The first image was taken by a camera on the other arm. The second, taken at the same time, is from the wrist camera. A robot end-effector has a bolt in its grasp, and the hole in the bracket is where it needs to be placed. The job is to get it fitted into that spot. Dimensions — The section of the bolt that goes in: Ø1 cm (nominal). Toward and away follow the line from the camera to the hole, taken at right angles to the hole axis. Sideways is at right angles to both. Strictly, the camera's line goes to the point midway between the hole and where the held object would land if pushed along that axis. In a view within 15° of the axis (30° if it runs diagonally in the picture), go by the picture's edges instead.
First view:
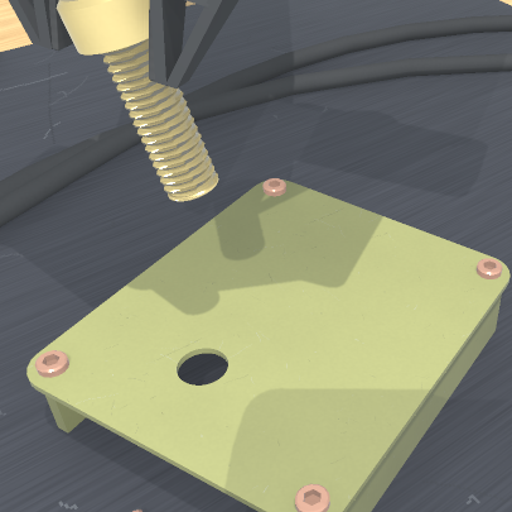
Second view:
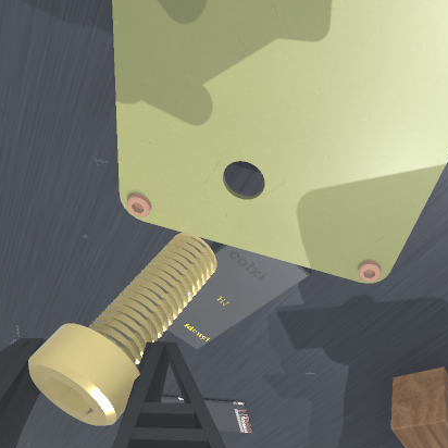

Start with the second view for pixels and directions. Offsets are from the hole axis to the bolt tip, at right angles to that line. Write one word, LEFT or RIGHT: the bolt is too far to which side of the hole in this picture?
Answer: LEFT
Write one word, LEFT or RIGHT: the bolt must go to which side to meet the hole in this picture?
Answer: RIGHT
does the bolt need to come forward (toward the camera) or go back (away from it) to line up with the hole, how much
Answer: back, 8.0 mm
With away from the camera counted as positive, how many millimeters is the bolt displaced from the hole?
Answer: -8.0 mm
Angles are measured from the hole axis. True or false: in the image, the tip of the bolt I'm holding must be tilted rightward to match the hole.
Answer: False
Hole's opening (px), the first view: [202, 366]
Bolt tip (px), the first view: [193, 188]
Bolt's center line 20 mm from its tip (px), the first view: [147, 85]
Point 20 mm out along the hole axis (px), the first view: [188, 294]
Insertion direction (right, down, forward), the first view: [-0.05, 0.74, 0.67]
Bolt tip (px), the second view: [195, 253]
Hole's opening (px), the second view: [243, 180]
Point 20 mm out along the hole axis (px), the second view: [225, 232]
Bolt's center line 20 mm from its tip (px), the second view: [132, 324]
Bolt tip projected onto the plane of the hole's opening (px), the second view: [238, 146]
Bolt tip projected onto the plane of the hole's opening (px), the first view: [218, 336]
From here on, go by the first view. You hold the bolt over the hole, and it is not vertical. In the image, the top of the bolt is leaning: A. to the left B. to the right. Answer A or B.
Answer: A
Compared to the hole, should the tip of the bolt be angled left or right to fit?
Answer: Left.
